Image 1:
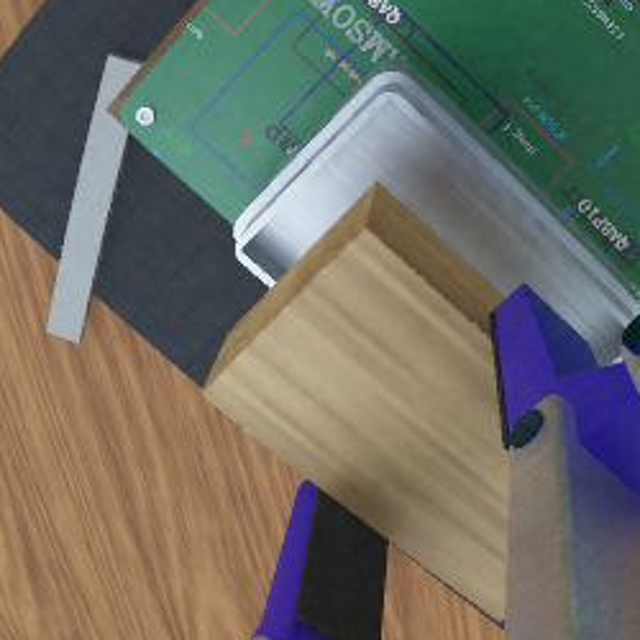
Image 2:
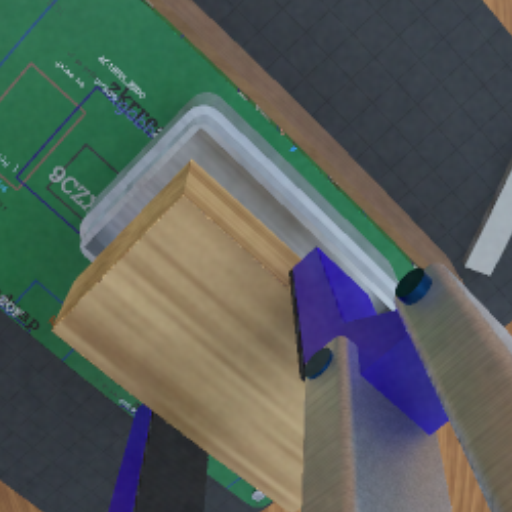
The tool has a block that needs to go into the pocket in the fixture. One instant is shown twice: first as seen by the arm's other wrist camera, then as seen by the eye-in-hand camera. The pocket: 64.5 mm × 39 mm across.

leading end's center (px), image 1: (441, 380)
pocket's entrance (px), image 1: (443, 296)
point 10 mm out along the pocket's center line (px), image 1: (443, 319)
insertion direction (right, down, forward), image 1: [0.02, -0.39, 0.92]
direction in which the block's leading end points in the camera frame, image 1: [0.02, -0.39, 0.92]
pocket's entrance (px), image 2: (244, 283)
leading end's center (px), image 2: (244, 320)
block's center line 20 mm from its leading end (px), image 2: (243, 374)
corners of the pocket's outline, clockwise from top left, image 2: (201, 127), (398, 316), (280, 413), (83, 247)
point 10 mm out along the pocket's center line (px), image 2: (243, 302)
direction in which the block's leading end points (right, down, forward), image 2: [0.02, -0.38, 0.92]
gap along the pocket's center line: 25.0 mm
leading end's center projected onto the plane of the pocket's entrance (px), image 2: (245, 268)
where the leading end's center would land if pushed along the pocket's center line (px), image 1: (441, 314)
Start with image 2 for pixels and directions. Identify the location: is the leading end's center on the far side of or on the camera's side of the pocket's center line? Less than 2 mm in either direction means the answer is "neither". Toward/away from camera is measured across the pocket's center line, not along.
camera's side
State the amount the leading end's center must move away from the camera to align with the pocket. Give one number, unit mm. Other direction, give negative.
3.7
